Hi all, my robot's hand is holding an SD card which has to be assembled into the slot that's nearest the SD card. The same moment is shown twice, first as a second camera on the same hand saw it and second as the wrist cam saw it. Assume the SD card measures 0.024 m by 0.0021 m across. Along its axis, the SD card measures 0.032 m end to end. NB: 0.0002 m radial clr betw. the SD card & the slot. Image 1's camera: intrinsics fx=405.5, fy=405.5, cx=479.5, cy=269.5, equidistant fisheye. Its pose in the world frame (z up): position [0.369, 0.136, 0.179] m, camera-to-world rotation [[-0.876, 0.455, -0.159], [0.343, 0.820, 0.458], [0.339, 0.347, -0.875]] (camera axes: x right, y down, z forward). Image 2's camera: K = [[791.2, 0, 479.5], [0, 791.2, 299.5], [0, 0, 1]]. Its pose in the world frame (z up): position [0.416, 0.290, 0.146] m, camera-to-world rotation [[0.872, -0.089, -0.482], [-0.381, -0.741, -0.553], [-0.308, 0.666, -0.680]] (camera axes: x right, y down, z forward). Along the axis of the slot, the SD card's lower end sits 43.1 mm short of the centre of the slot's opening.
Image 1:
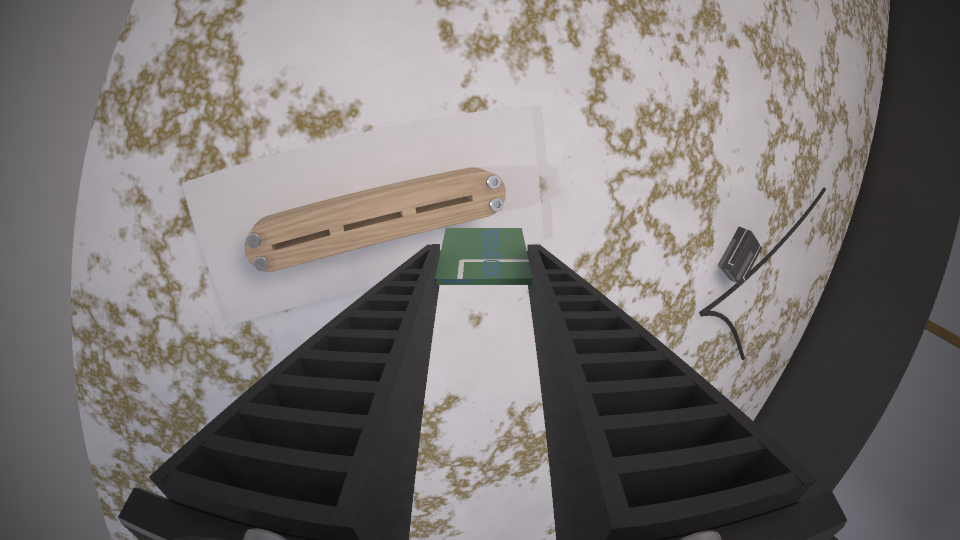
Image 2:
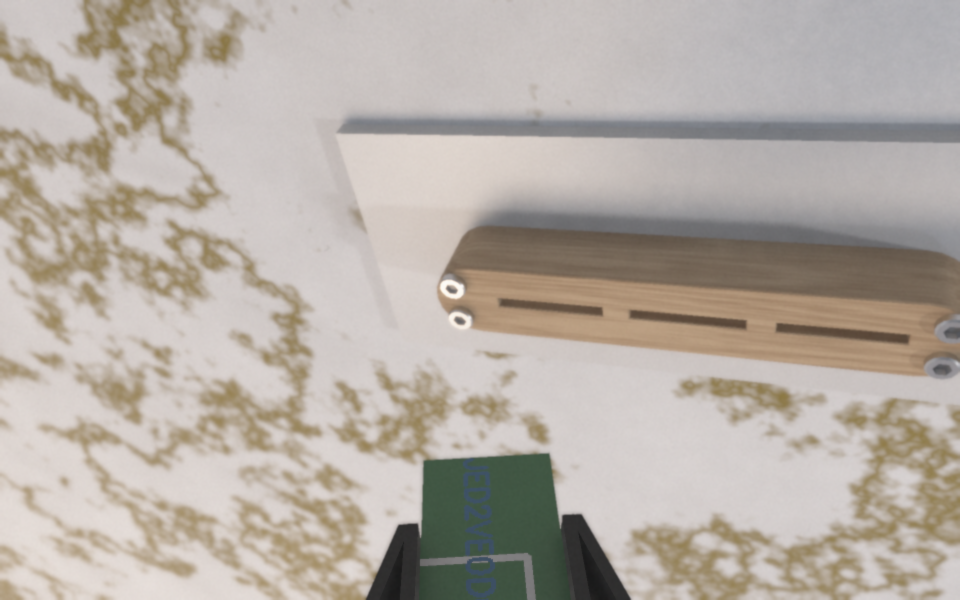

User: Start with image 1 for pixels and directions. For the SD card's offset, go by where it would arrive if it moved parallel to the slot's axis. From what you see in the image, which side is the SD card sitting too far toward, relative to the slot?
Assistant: The right
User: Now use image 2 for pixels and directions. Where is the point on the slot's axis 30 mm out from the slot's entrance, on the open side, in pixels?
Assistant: (511, 407)
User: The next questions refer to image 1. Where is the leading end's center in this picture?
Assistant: (483, 230)
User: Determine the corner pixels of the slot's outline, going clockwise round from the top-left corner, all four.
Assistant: (415, 208), (472, 195), (472, 201), (416, 213)
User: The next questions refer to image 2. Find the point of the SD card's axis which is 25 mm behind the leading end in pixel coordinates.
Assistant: (493, 574)
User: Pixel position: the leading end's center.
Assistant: (486, 459)
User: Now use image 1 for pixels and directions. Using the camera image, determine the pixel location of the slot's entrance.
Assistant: (444, 204)
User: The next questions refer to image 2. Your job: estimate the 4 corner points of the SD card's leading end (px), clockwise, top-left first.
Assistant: (422, 459), (549, 451), (549, 459), (423, 466)
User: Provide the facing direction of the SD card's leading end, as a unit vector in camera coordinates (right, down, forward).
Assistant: [-0.04, -0.60, 0.80]
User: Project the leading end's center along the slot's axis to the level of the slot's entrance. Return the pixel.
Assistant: (544, 306)
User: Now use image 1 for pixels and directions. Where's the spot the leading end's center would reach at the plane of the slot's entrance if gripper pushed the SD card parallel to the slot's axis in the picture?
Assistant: (447, 203)
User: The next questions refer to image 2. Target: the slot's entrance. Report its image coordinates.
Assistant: (549, 307)
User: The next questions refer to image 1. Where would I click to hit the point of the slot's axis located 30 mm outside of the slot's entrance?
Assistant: (467, 221)
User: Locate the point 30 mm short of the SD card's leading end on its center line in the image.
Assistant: (483, 277)
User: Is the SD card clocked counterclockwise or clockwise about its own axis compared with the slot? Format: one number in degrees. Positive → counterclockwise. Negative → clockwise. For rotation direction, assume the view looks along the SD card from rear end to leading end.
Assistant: -6.7
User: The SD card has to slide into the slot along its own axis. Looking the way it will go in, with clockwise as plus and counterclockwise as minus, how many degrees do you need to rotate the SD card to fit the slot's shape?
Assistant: -6.7°
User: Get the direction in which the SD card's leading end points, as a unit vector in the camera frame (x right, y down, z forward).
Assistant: [0.01, -0.48, 0.88]
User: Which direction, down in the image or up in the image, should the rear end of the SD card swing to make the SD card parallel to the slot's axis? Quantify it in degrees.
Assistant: Up, 7.0 degrees
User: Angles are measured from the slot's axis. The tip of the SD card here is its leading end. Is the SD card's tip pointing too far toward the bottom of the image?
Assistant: No
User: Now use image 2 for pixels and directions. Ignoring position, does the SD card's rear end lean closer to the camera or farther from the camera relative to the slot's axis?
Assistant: Closer
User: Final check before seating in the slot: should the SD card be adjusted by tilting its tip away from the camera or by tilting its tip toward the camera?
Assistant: It should be adjusted by tilting its tip 12.1° toward the camera.
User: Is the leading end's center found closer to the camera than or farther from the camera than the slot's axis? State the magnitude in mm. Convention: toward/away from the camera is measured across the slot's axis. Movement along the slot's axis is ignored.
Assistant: 0 mm
